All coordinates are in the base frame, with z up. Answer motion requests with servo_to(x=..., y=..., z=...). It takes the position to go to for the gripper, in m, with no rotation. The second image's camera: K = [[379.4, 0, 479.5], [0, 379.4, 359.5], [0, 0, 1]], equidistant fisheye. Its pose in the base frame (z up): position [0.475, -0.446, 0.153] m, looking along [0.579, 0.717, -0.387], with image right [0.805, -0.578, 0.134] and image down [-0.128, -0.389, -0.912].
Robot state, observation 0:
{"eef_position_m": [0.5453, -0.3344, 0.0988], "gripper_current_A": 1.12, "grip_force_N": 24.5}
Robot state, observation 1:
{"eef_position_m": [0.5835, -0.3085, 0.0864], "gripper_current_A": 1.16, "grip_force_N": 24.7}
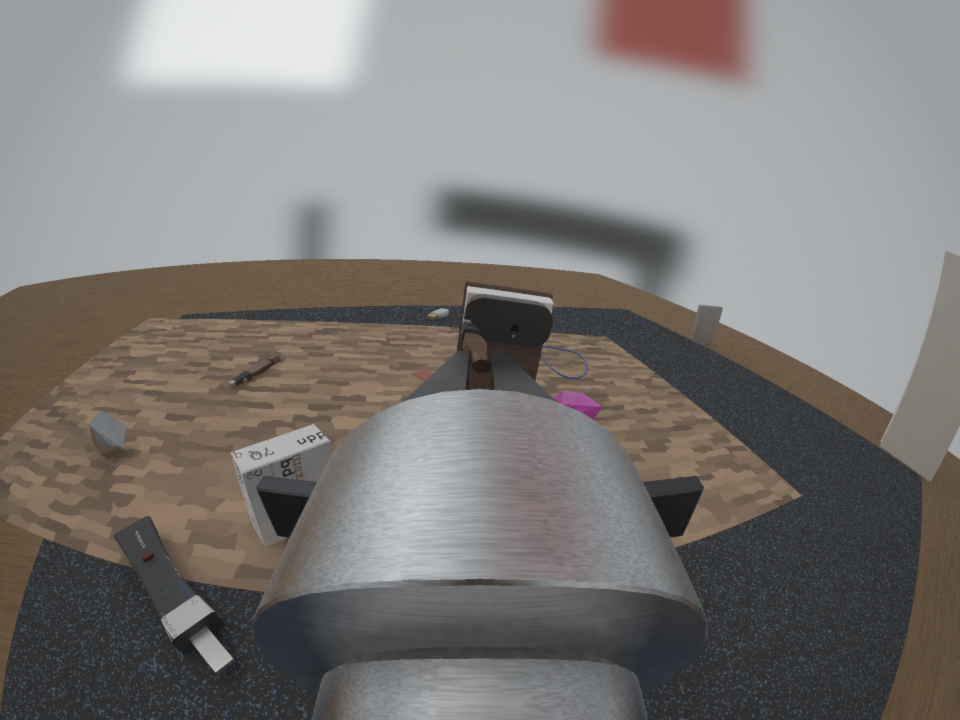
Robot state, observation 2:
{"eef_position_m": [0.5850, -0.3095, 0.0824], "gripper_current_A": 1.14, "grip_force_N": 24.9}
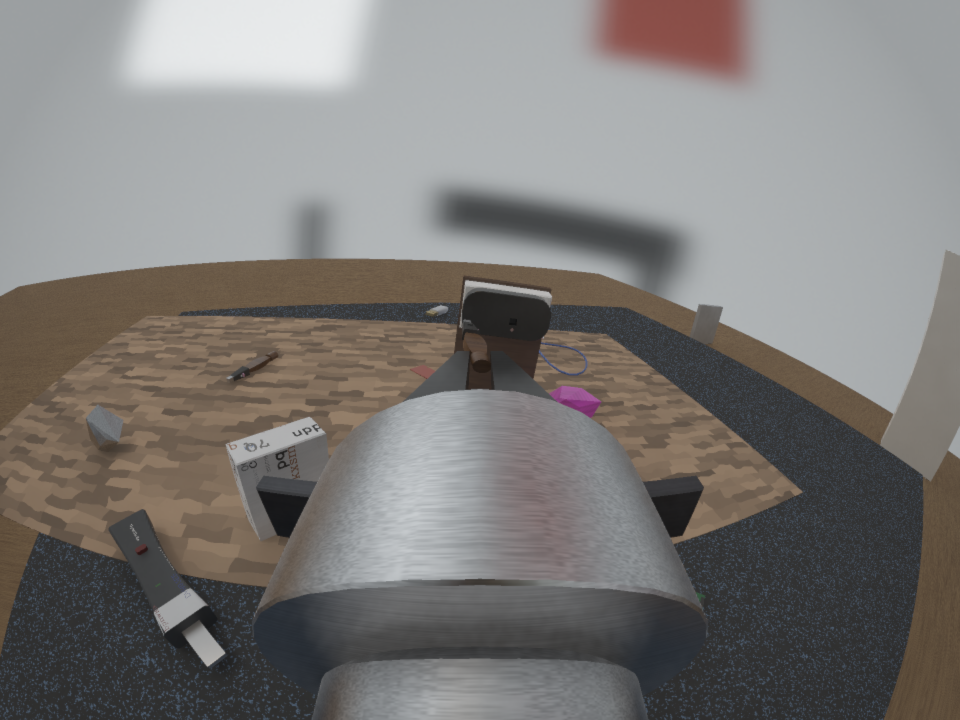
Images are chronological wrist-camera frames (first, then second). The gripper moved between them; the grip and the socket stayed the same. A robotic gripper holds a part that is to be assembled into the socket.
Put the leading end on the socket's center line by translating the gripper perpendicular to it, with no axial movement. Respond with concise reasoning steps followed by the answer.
Now at [0.5850, -0.3095, 0.0824]
Move by [0.0246, -0.0177, 0.0008]
x: 0.5850 + 0.0246 = 0.6096
y: -0.3095 - 0.0177 = -0.3272
z: 0.0824 + 0.0008 = 0.0832
Answer: servo_to(x=0.6096, y=-0.3272, z=0.0832)
